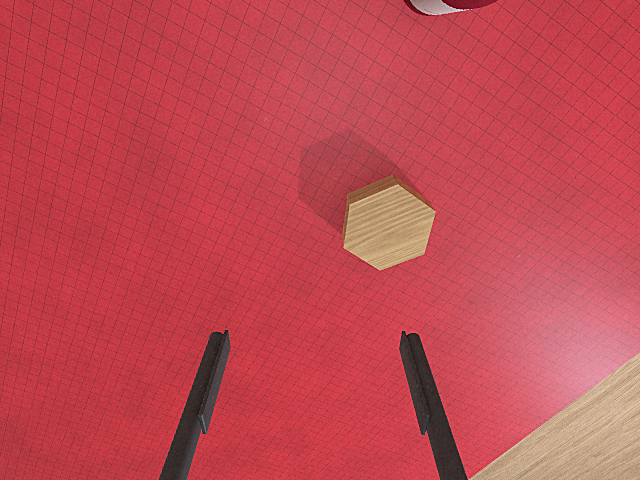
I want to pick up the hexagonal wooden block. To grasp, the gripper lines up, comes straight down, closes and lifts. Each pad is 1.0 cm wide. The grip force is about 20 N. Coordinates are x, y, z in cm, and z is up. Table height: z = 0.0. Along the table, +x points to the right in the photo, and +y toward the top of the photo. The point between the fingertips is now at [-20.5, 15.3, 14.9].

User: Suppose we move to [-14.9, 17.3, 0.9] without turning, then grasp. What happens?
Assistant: It slips out as the fingers close.

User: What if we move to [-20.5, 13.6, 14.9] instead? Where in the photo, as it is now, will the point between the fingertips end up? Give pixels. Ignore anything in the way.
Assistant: [315, 366]

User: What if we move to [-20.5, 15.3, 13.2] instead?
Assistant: [315, 313]

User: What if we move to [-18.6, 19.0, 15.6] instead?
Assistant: [367, 275]

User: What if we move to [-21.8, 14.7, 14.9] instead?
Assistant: [283, 348]

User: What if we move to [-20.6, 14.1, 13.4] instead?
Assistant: [314, 334]

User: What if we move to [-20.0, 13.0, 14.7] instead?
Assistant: [327, 372]

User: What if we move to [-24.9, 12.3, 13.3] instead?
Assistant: [227, 360]

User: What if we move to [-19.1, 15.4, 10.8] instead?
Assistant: [342, 279]
